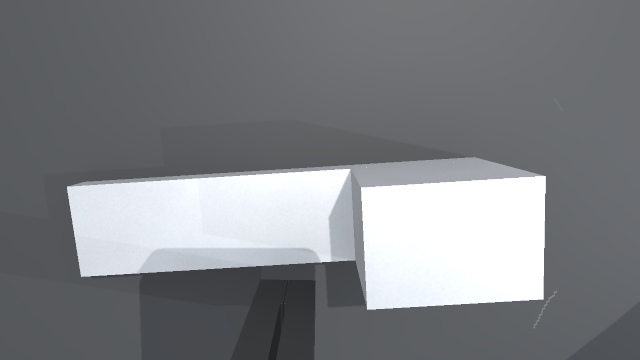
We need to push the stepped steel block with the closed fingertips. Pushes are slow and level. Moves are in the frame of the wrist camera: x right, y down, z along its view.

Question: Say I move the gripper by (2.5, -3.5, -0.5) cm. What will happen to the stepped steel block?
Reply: It slides along with almost no turn.
